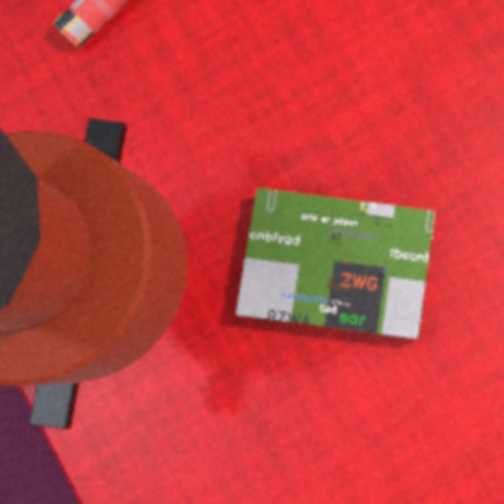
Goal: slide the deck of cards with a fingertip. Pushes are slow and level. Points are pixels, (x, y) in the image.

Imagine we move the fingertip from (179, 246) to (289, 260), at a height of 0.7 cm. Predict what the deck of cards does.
It slides along with almost no turn.
